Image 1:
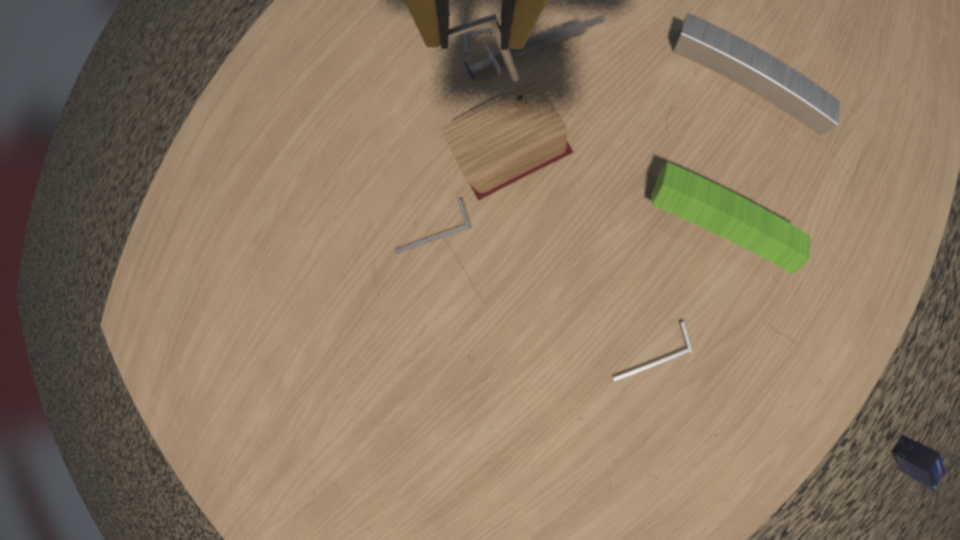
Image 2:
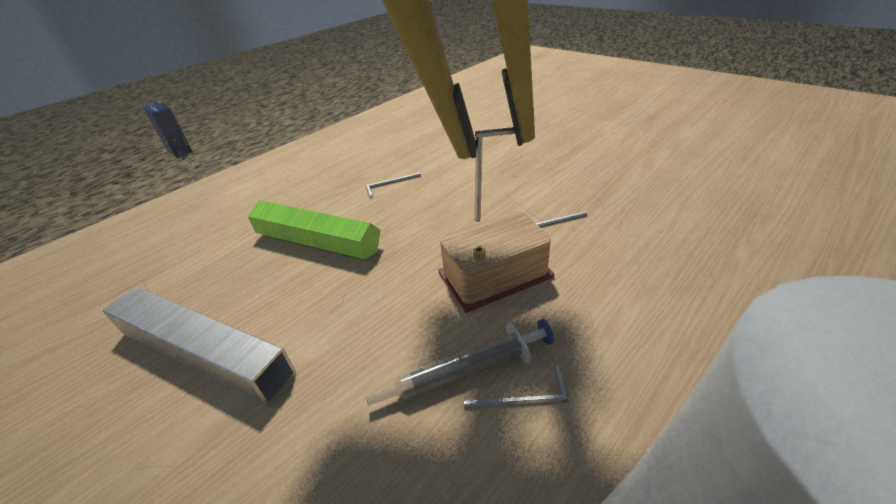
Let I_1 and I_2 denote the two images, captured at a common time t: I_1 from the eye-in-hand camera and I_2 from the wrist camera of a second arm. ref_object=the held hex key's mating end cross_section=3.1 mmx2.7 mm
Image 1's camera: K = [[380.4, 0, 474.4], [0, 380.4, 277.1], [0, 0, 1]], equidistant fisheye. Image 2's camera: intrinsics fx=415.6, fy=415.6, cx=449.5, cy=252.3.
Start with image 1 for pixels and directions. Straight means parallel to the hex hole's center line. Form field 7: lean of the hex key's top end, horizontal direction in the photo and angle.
Left, 3.4°
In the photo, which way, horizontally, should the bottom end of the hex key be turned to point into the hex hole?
Left
